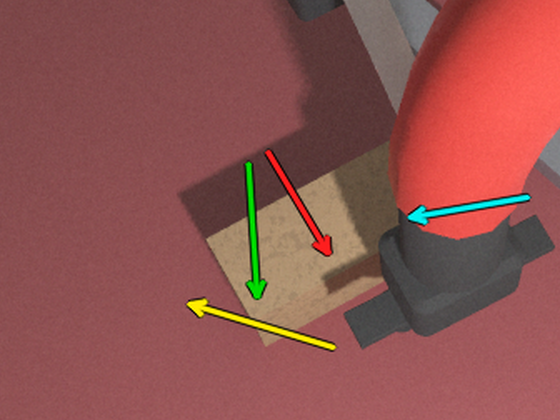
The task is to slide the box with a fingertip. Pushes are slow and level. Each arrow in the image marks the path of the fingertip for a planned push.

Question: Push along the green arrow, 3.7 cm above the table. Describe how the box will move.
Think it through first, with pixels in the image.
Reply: The push goes from [248, 164] to [257, 296].
In the image, it goes mostly down.
The center of mass is at [326, 245]. Projected to the push's height, it's at [323, 235].
The push's line passes left of the center of mass.
Pushing down, left of the center of mass, turns it counterclockwise.
Answer: It slides, and turns counterclockwise by about 35° (seen from above).
